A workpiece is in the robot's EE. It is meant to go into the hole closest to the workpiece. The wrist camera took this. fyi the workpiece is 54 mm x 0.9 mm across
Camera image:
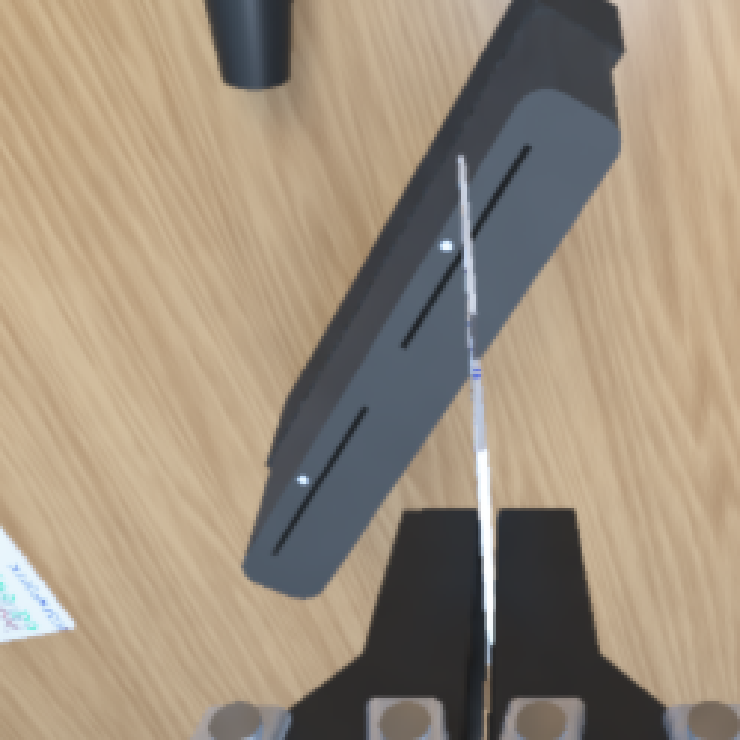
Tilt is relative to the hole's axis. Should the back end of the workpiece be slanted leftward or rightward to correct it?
It should be slanted leftward.

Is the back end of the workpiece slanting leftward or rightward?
It slants rightward.

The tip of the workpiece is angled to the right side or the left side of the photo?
It is angled to the left side.

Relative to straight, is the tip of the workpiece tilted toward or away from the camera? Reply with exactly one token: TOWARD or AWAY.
AWAY

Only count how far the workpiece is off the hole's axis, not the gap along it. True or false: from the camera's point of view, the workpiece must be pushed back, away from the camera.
True

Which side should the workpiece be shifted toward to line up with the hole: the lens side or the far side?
the far side

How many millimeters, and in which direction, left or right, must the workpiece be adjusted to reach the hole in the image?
2 mm, left

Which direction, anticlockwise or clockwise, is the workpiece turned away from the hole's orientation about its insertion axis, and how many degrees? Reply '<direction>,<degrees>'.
anticlockwise,31

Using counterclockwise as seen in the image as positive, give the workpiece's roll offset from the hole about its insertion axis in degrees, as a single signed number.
31

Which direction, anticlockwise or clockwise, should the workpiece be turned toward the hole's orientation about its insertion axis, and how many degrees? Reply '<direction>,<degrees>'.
clockwise,31
